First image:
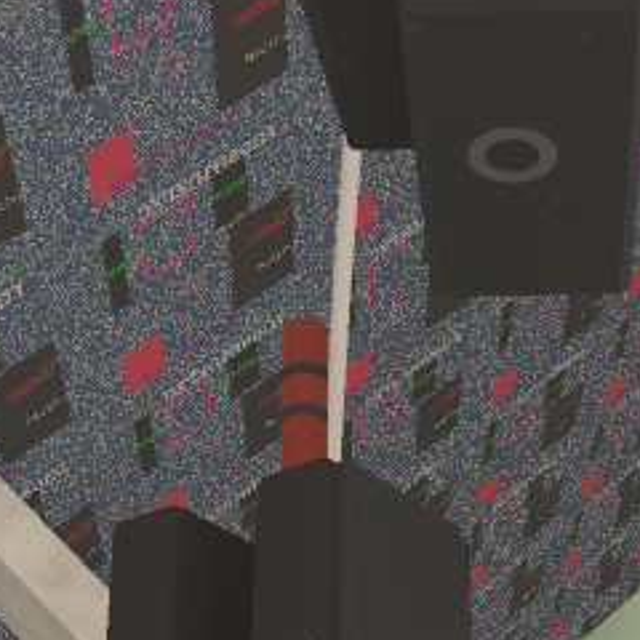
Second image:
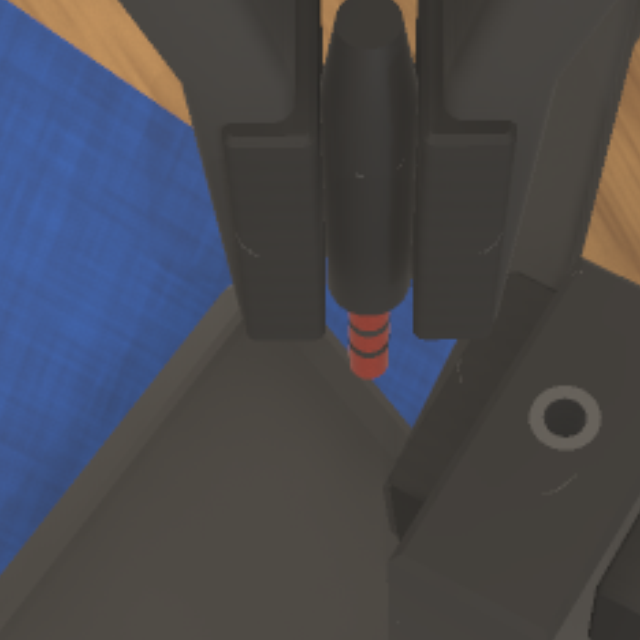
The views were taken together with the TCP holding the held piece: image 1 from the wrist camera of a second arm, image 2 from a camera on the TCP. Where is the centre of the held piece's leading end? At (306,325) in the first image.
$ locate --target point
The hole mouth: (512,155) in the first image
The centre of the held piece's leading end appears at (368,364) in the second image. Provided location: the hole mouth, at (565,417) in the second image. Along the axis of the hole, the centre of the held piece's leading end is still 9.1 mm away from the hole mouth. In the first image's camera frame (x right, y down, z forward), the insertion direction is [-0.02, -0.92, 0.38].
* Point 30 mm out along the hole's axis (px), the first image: (517,521)
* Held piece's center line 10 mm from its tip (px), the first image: (304,440)
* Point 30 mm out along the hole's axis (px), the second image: (600,230)
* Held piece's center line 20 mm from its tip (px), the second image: (368,237)
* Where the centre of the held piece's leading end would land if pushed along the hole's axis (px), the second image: (370,413)
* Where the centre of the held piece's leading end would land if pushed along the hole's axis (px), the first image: (309,225)
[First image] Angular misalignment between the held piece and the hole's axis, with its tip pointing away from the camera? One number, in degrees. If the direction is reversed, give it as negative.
0
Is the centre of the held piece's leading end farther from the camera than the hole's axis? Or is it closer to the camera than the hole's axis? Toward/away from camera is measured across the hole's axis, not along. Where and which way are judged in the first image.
Farther
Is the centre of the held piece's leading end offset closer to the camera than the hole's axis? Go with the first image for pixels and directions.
No
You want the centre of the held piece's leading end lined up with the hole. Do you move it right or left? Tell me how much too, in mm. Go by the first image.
15.5 mm right
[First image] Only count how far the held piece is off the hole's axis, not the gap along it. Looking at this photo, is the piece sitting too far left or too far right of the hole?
It's sitting too far left.
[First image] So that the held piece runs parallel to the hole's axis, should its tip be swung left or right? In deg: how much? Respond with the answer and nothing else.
1° right
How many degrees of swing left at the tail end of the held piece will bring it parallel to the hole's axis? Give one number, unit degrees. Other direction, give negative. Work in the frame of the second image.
+1
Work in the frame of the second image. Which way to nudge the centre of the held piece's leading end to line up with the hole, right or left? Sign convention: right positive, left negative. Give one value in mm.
+18.4
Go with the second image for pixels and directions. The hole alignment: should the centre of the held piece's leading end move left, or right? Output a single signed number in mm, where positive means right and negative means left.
+18.4
